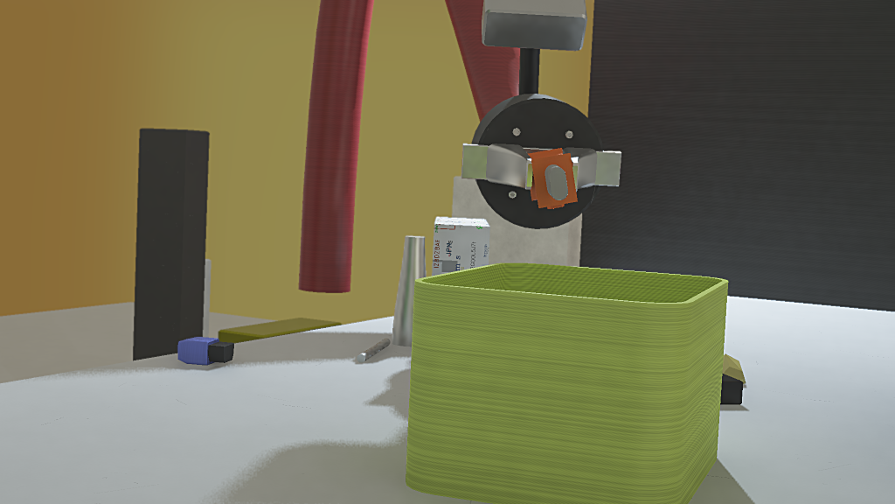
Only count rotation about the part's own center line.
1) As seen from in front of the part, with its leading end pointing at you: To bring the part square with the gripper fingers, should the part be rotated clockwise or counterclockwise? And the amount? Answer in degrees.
13° clockwise
